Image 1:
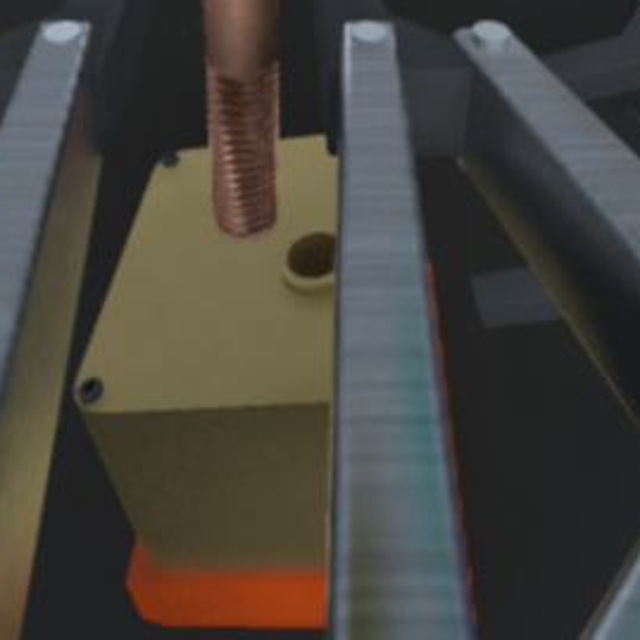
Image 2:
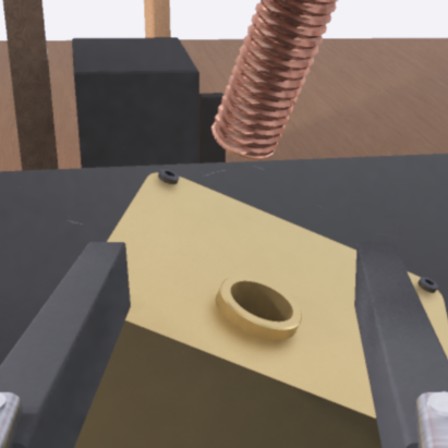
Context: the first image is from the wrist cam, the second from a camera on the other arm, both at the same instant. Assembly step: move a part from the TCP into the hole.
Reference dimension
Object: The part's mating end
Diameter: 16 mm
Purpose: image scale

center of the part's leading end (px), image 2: (243, 140)
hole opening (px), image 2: (262, 300)
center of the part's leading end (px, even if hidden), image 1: (245, 217)
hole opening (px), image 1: (315, 254)
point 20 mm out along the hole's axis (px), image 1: (301, 198)

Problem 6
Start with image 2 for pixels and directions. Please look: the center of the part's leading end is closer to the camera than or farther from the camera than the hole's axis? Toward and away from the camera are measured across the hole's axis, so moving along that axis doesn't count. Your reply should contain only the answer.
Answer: farther

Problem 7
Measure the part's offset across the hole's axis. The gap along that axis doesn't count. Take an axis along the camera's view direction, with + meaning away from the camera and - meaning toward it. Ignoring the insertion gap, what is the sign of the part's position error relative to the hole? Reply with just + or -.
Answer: +

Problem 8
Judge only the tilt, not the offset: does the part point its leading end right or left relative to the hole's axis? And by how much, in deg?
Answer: 0.1 degrees right
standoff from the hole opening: 32.6 mm
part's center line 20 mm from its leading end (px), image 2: (272, 67)
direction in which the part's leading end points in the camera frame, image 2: [-0.35, 0.69, 0.64]
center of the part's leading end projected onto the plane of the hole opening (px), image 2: (196, 254)

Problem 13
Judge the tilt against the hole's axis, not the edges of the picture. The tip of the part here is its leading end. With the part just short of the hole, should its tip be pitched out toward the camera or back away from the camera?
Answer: Out toward the camera
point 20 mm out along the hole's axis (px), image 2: (294, 232)
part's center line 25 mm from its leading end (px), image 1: (243, 134)
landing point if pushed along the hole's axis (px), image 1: (274, 315)

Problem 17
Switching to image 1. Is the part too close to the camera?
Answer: Yes.

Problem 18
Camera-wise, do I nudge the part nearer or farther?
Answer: farther
